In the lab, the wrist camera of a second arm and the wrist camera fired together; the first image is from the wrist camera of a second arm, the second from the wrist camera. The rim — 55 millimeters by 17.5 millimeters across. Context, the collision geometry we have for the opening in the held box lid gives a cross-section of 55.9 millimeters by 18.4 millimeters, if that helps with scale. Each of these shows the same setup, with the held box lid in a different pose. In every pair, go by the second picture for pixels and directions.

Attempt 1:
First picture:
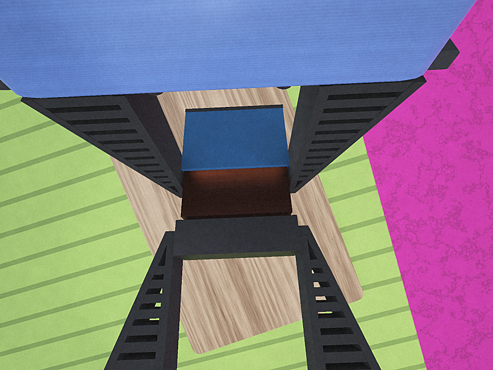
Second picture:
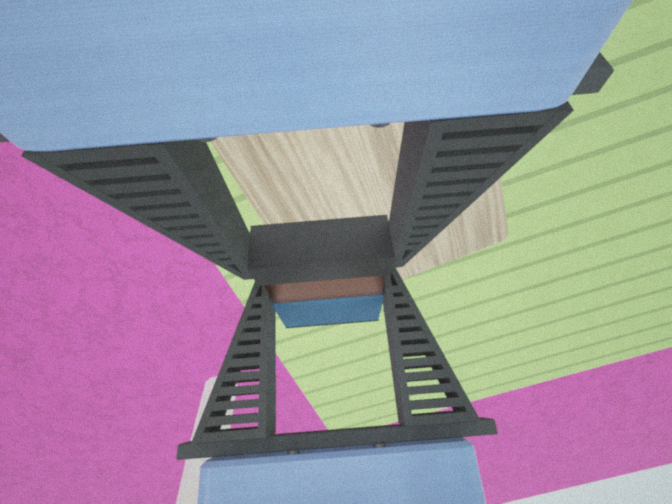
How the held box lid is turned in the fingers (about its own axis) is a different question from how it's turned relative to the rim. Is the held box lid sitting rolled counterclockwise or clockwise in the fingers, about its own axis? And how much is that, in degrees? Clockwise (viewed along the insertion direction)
0 degrees
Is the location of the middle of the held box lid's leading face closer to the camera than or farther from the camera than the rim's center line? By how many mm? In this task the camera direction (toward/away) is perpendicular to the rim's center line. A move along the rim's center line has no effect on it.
0.0 mm
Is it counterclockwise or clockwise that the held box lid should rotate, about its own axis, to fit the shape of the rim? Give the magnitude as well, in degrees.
0 degrees

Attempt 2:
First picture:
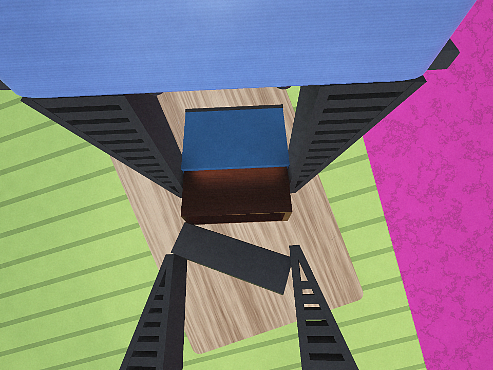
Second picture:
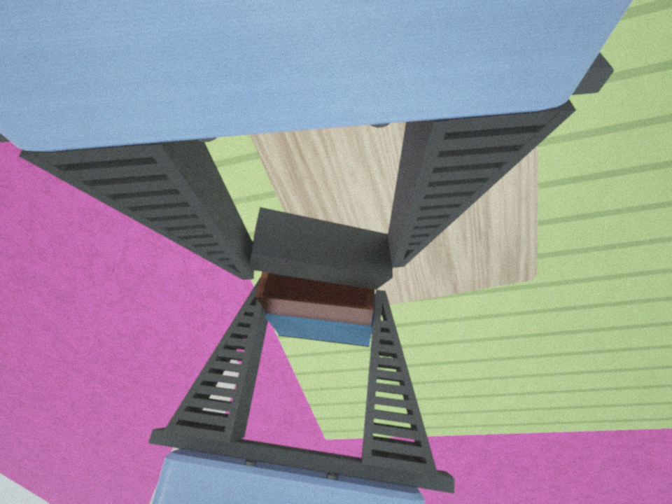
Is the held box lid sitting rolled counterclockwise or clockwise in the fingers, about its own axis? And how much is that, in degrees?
clockwise, 7 degrees
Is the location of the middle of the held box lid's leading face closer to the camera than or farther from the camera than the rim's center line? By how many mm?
farther, 8.0 mm
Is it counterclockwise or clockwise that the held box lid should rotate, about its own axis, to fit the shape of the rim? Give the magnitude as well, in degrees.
clockwise, 6 degrees
